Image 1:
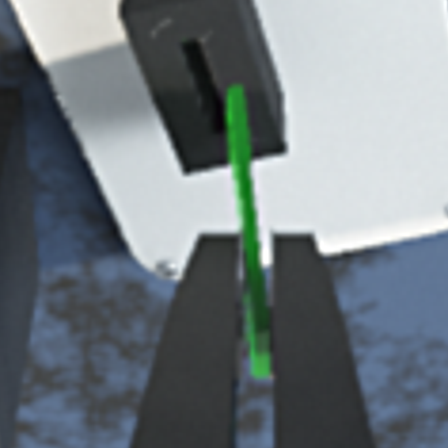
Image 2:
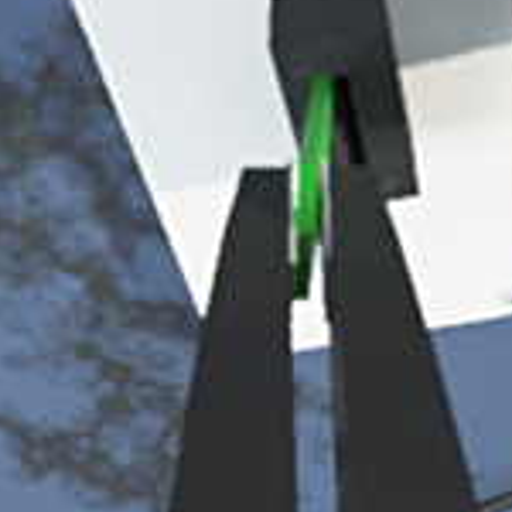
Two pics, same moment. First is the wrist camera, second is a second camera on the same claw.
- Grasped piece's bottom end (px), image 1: [235, 117]
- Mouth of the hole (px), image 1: [206, 89]
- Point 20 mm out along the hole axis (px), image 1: [205, 180]
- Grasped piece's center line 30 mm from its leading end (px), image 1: [256, 305]
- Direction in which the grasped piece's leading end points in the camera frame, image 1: [-0.11, -0.82, 0.56]
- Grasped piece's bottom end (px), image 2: [321, 132]
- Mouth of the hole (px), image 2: [349, 127]
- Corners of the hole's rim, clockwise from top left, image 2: [326, 79], [347, 76], [370, 172], [351, 175]
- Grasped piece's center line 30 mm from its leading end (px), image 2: [307, 209]
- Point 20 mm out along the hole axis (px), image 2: [354, 214]
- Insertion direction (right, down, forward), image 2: [-0.06, -0.60, 0.80]
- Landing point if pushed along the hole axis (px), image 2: [321, 115]
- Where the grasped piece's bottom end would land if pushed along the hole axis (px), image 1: [235, 100]
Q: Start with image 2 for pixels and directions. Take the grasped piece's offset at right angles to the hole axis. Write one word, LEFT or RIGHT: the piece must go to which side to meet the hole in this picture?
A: RIGHT
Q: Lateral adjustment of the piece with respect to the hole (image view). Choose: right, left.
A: Right
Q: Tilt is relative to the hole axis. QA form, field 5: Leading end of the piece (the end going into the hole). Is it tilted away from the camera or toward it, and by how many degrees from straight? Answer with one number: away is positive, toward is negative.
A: 19°
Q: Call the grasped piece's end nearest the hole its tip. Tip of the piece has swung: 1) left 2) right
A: 2
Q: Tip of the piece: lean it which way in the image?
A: Left
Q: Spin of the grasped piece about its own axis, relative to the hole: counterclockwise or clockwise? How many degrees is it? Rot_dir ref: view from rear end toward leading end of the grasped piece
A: Clockwise, 14°
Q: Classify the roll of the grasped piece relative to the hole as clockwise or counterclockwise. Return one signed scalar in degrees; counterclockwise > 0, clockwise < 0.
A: -14
